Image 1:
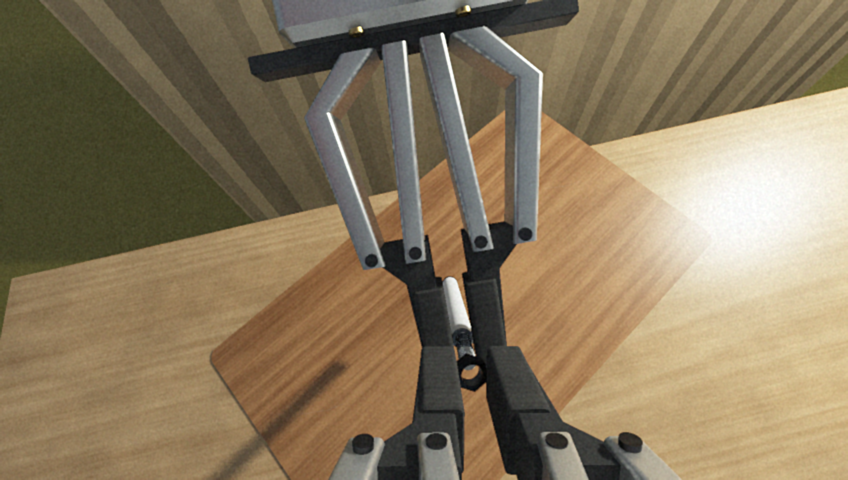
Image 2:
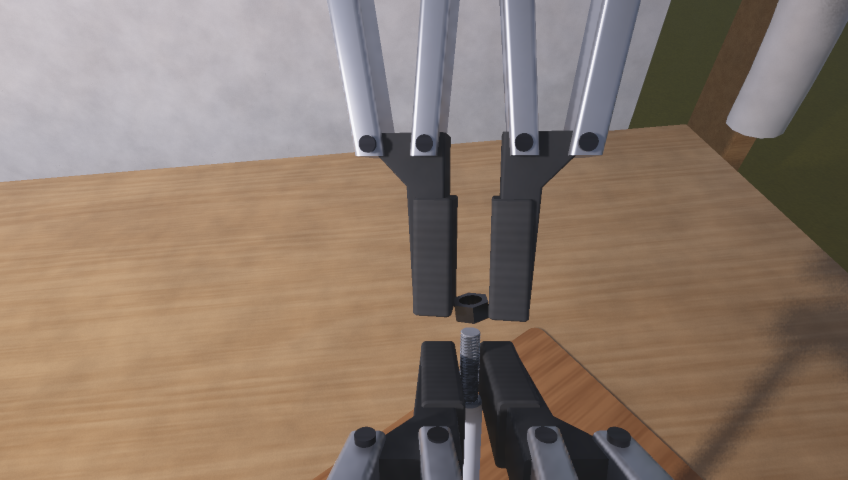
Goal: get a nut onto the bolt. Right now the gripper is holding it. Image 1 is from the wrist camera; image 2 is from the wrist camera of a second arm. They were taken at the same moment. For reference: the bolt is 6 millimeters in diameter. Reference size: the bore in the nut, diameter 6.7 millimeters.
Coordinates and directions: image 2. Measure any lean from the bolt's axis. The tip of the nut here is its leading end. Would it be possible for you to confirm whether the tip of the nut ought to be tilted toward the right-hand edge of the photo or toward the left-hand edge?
It ought to be tilted toward the left-hand edge.
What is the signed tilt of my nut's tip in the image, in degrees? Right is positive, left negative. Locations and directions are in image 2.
7°
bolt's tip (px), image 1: [468, 362]
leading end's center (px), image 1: [468, 369]
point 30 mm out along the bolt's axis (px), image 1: [478, 408]
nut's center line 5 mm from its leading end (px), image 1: [472, 375]
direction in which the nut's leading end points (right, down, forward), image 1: [-0.10, -0.08, 0.99]
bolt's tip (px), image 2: [470, 331]
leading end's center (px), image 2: [472, 315]
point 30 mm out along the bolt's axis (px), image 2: [473, 232]
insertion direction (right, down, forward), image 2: [0.00, 0.97, 0.25]
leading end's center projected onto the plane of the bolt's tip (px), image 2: [471, 331]
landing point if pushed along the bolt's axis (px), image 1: [467, 362]
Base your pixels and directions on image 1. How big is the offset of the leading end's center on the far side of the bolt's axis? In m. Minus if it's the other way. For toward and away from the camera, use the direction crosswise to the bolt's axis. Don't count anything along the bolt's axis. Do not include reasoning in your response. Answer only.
0.0001
